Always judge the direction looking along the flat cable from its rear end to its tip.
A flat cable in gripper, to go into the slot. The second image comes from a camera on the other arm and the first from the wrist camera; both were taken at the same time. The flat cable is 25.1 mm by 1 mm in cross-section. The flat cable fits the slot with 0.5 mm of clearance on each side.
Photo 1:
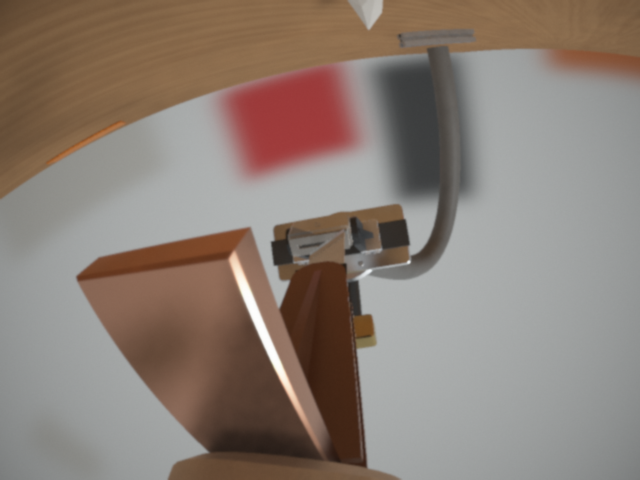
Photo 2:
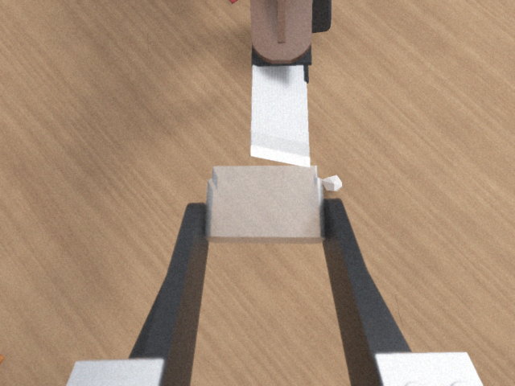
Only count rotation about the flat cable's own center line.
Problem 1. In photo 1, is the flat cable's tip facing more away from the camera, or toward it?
Away
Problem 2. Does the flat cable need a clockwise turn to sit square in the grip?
Yes
